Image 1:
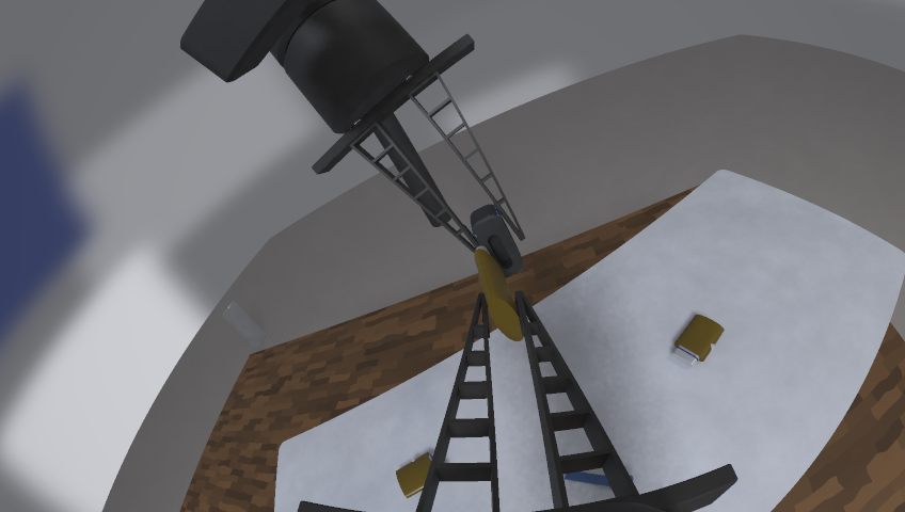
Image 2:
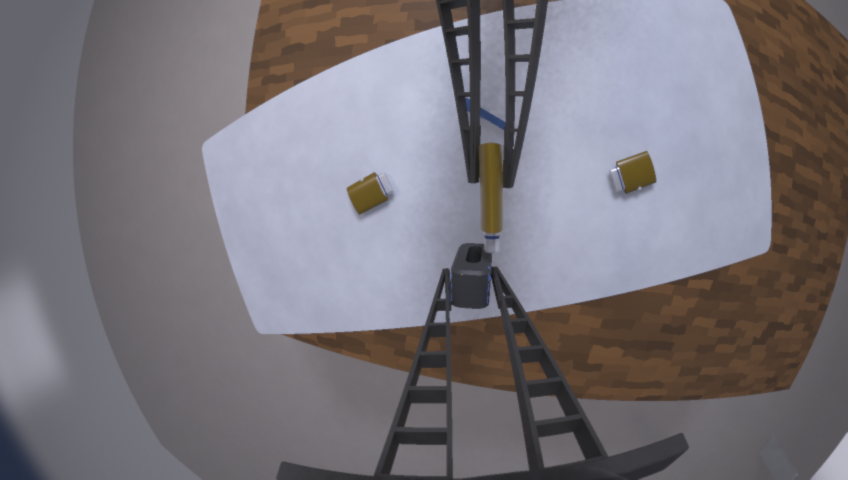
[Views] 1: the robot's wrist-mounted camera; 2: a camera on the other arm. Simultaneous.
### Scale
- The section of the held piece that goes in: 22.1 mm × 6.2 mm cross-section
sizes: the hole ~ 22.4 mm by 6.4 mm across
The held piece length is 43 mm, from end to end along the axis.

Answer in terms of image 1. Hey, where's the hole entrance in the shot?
(500, 252)
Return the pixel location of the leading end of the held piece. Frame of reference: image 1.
(487, 261)
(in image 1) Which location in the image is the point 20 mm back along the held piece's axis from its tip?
(495, 285)
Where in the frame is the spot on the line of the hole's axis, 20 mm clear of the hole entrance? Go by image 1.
(506, 273)
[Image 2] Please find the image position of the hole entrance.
(474, 253)
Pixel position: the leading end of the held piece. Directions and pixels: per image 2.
(491, 247)
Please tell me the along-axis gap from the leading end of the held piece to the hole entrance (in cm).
0.36
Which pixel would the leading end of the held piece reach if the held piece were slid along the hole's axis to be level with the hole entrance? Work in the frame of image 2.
(491, 255)
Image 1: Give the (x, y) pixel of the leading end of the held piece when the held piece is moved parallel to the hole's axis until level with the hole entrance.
(486, 257)
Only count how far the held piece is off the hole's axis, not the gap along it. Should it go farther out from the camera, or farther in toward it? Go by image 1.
Farther in toward the camera, 1.0 mm.
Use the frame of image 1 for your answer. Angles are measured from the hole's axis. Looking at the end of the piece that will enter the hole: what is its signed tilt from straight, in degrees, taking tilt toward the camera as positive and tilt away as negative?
5.3°
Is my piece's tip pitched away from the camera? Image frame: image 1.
No.
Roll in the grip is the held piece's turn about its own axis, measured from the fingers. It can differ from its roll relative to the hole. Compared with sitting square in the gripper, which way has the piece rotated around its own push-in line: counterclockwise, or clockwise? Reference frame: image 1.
It has rotated counterclockwise, by 24.9 degrees.
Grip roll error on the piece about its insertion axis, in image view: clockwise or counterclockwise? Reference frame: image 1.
counterclockwise
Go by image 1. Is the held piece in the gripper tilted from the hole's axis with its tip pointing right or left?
left
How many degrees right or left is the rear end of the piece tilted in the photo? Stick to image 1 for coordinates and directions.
3.5° right.
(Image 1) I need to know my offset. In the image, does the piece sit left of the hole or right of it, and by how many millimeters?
Left of it, 7.7 mm
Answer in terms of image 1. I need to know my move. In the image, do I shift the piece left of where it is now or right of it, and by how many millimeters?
Right of it, 7.7 mm
